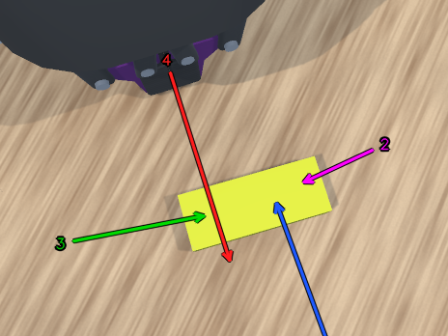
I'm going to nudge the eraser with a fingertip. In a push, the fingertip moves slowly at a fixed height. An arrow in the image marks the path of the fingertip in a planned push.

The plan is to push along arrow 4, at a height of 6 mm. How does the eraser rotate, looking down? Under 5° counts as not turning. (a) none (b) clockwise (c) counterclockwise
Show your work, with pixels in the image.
The push goes from [170, 73] to [229, 260].
In the image, it goes mostly down.
The center of mass is at [254, 204].
The push's line passes left of the center of mass.
Pushing down, left of the center of mass, turns it counterclockwise.
Answer: c
